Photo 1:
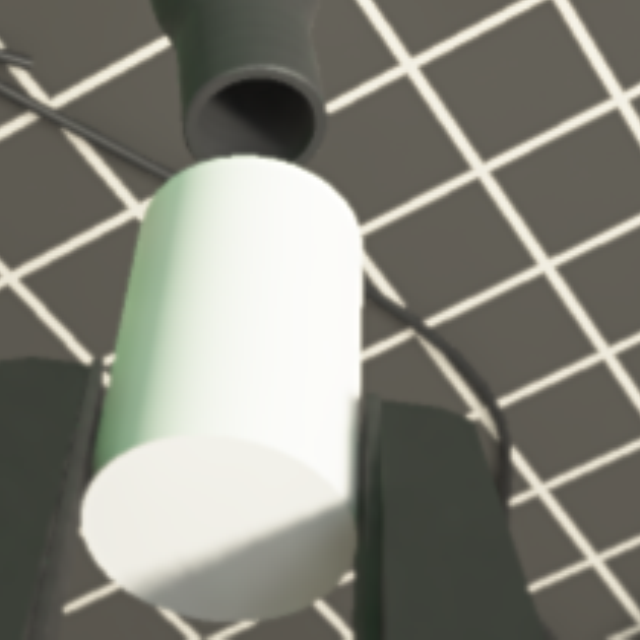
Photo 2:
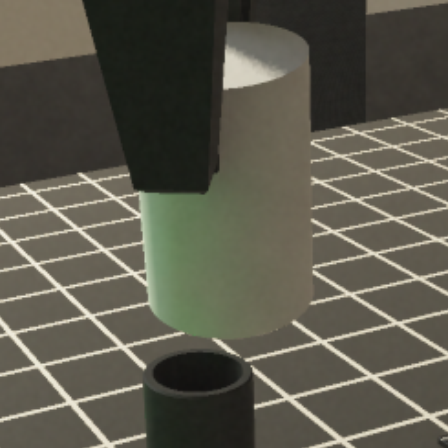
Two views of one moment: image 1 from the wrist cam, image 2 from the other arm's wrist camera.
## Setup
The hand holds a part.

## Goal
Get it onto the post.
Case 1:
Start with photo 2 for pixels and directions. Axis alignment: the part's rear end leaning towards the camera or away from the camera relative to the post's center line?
Towards

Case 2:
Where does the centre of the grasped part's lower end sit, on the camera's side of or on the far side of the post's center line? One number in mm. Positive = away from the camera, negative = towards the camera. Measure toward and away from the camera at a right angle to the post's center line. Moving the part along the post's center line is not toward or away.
-1.8

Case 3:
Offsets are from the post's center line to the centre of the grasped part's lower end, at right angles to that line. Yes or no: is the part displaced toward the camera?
Yes
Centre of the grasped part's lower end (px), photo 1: [250, 242]
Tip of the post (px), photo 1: [256, 126]
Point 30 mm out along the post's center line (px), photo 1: [294, 382]
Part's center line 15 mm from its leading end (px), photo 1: [235, 376]
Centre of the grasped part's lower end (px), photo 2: [230, 294]
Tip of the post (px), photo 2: [197, 371]
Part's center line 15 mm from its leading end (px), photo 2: [224, 176]
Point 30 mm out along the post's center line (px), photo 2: [187, 124]
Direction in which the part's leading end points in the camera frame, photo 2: [0.09, 0.87, 0.48]
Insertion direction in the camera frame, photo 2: [0.06, 0.94, 0.33]
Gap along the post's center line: 10.4 mm
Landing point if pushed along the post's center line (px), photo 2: [232, 377]
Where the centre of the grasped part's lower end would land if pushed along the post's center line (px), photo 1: [240, 164]

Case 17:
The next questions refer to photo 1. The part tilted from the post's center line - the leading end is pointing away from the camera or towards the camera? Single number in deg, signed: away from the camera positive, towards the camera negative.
1
